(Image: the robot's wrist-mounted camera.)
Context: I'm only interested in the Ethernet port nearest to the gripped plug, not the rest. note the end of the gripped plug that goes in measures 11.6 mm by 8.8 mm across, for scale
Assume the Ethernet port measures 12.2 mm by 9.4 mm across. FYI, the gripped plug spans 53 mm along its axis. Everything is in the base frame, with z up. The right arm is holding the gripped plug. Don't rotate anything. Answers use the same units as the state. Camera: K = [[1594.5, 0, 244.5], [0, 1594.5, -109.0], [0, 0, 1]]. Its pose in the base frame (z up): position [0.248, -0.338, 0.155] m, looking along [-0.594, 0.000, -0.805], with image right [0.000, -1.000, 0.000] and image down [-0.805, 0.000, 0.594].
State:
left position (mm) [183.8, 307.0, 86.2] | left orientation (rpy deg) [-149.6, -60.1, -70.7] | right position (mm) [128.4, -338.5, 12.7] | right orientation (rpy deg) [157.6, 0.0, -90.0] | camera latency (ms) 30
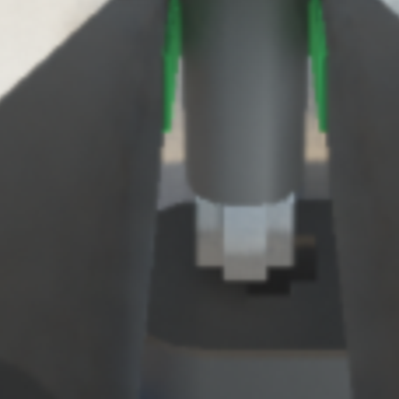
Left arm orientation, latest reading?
[-149.6, -60.1, -70.7]
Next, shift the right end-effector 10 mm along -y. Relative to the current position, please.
[0.0, -10.0, 0.0]
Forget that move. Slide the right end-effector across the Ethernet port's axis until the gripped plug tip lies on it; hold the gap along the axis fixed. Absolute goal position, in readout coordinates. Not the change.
[128.4, -341.5, 13.0]
